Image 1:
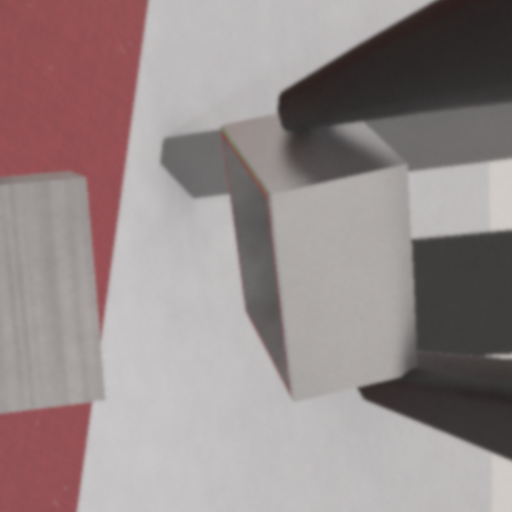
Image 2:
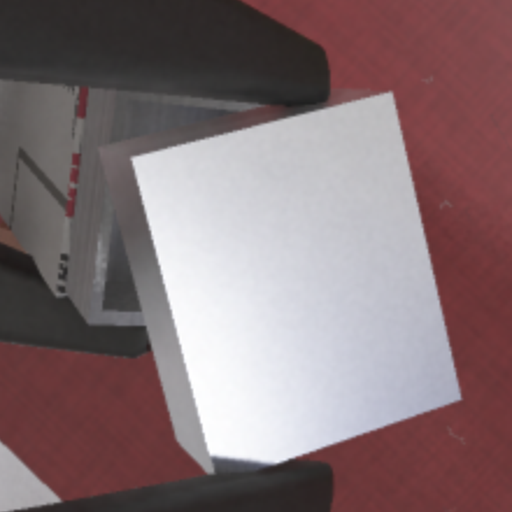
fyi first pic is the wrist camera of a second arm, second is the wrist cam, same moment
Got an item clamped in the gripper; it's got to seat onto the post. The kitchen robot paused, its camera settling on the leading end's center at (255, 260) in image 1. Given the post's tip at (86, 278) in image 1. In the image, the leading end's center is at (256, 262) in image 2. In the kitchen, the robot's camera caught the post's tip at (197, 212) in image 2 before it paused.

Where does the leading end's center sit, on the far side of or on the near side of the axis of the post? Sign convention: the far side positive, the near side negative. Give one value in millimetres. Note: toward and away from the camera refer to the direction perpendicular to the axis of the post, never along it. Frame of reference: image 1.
-0.2

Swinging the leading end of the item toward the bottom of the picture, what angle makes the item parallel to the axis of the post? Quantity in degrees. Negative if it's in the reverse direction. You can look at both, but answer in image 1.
-7

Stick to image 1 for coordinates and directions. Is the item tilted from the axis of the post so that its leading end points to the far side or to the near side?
far side

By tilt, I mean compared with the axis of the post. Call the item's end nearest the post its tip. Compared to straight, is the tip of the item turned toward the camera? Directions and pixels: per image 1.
No

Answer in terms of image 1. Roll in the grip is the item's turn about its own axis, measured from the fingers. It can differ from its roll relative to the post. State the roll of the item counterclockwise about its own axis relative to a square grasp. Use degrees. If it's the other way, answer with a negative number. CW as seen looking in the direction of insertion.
15

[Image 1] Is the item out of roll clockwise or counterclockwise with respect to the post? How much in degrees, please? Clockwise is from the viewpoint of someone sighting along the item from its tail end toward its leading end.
counterclockwise, 20 deg

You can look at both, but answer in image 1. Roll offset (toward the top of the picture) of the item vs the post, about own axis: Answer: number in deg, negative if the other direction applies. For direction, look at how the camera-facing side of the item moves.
-20
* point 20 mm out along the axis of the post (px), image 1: (221, 264)
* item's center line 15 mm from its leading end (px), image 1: (352, 238)
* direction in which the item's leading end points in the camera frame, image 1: [-0.97, 0.22, -0.09]
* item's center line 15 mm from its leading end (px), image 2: (294, 280)
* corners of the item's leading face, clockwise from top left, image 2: (97, 146), (334, 87), (399, 366), (176, 440)
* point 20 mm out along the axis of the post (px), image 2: (244, 251)
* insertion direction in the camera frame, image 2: [-0.46, -0.24, 0.86]
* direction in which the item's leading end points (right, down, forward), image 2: [-0.43, -0.11, 0.90]
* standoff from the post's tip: 25.1 mm
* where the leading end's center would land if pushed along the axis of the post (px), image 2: (196, 212)
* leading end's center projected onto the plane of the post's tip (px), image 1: (86, 278)
